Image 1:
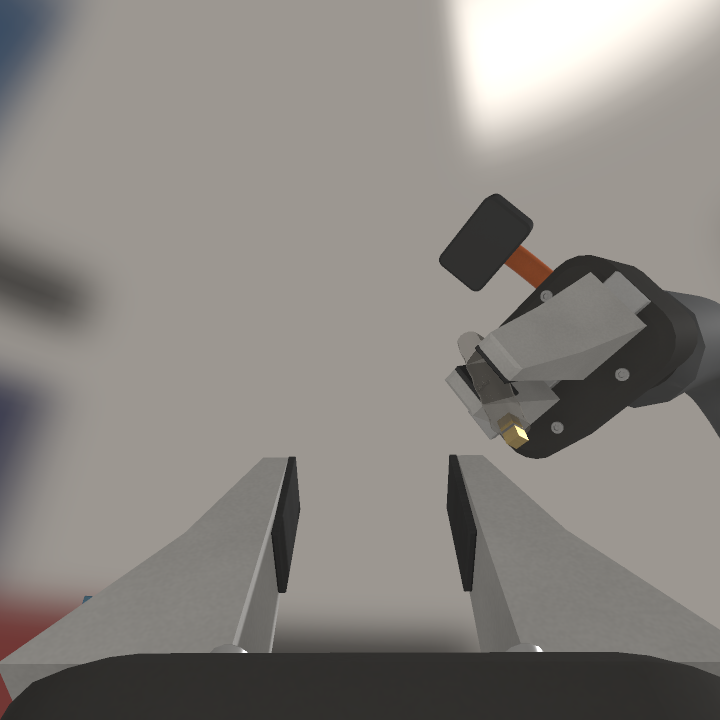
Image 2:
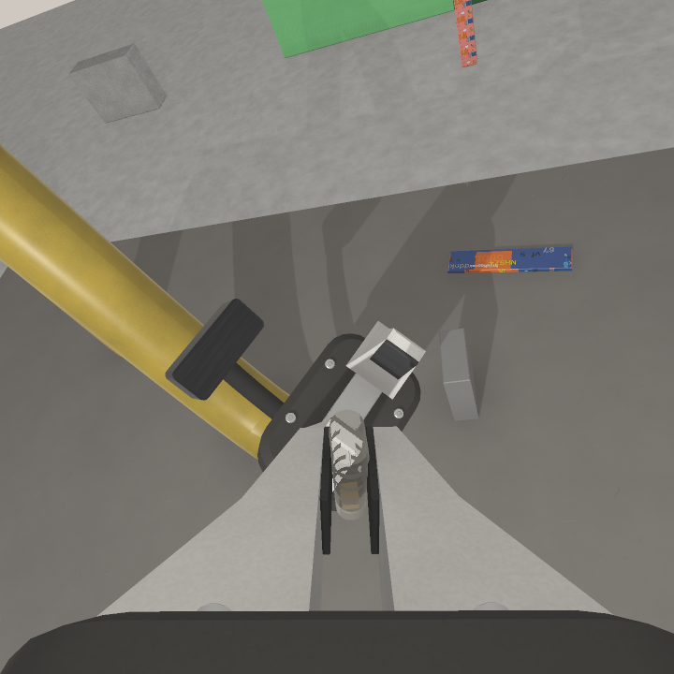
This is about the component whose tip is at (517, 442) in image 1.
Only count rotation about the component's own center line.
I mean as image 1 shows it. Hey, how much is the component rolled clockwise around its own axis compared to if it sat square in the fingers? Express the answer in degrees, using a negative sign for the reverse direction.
6
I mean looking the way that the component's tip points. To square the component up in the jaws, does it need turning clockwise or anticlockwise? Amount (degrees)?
Clockwise, 6°
